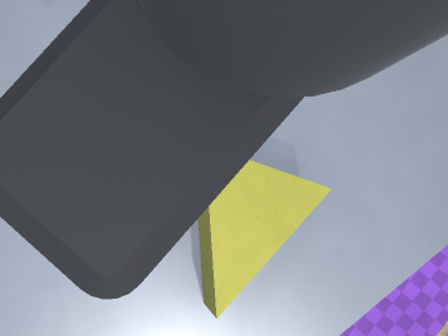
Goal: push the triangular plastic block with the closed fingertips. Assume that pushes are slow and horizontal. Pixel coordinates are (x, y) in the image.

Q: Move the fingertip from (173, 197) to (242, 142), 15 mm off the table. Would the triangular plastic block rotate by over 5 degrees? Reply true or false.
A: true

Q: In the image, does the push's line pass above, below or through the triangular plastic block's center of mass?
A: Above it

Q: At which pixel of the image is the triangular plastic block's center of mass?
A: (241, 216)

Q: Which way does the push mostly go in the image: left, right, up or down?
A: right
